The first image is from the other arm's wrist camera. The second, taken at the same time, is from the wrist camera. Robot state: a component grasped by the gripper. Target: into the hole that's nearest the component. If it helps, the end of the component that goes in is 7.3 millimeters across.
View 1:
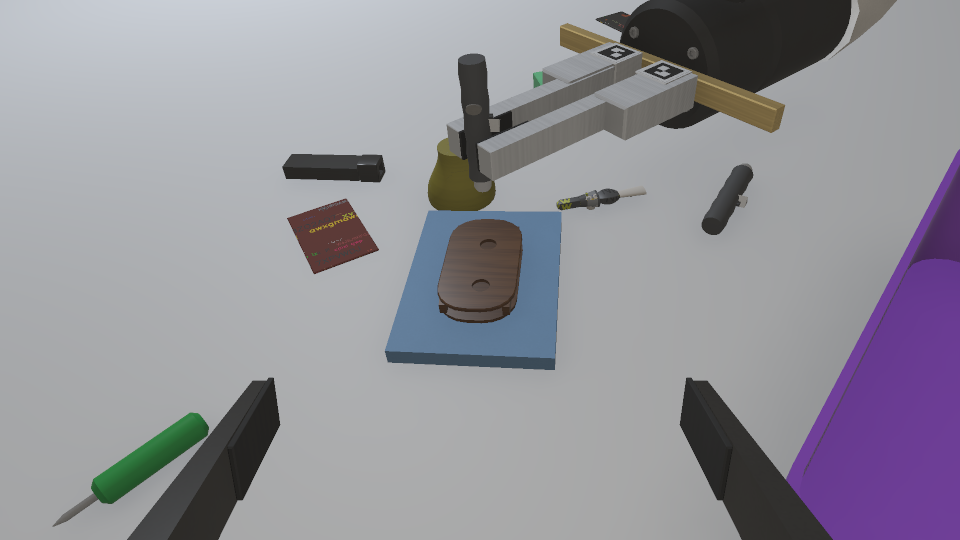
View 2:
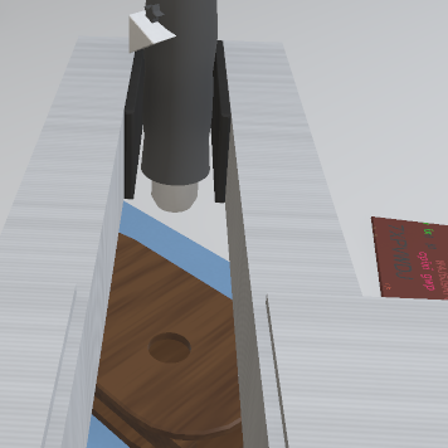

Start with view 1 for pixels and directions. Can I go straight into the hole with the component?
Yes. It's lined up and straight, so slide it straight in.
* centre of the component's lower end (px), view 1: [483, 188]
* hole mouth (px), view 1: [488, 244]
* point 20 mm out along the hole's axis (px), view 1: [484, 207]
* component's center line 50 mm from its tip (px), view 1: [472, 72]
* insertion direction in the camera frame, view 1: [0.08, 0.75, 0.66]
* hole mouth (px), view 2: [169, 347]
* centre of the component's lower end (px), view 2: [174, 202]
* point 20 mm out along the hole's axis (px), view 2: [172, 253]
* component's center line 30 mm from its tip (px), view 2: [180, 20]
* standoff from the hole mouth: 29.9 mm
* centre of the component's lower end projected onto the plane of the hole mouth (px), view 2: [168, 347]
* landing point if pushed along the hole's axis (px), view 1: [488, 244]
